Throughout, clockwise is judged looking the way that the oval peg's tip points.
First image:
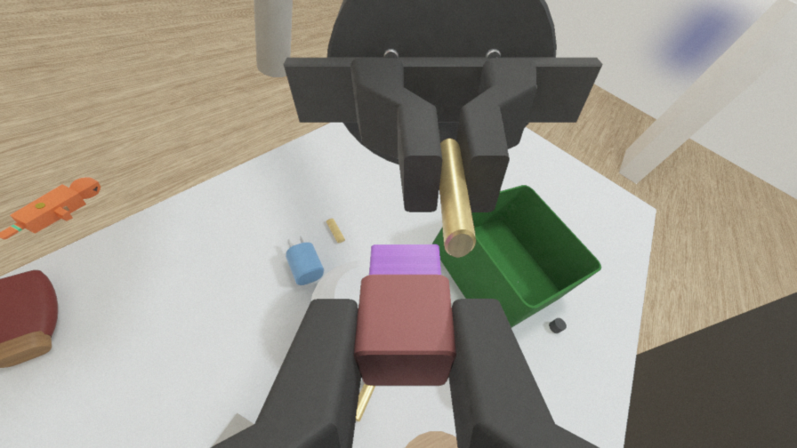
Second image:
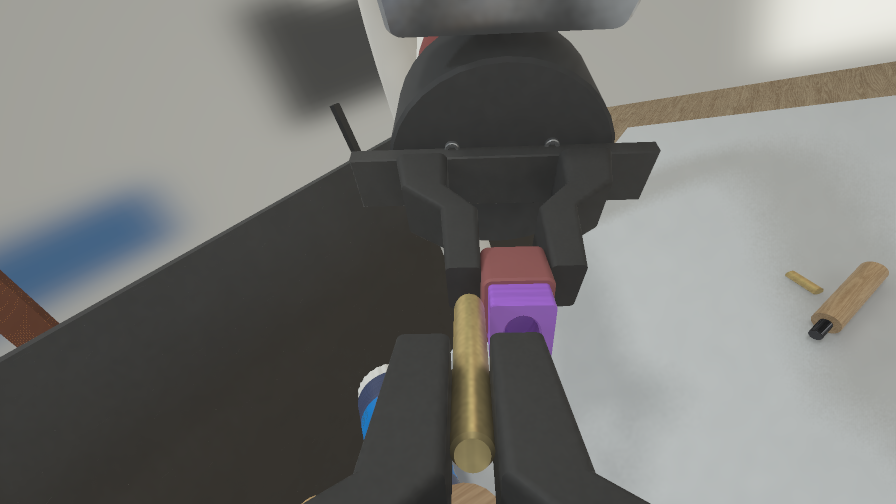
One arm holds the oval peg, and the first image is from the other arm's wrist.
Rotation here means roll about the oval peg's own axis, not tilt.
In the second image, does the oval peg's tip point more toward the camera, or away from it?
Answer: Away

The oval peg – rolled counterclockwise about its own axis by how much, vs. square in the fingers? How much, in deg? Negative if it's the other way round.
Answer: 0
